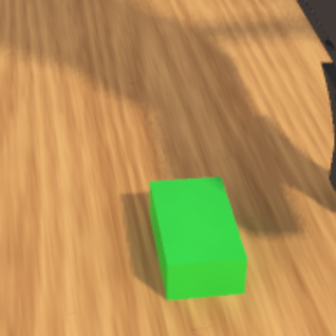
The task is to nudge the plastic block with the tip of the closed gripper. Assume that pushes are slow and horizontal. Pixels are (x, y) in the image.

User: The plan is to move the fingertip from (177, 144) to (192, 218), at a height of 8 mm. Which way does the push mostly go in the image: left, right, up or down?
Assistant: down

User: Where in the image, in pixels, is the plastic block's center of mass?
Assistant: (195, 235)

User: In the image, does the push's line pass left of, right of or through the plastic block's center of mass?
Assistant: Through it

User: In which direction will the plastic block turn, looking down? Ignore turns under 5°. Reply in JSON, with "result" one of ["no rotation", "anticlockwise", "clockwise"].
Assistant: {"result": "no rotation"}
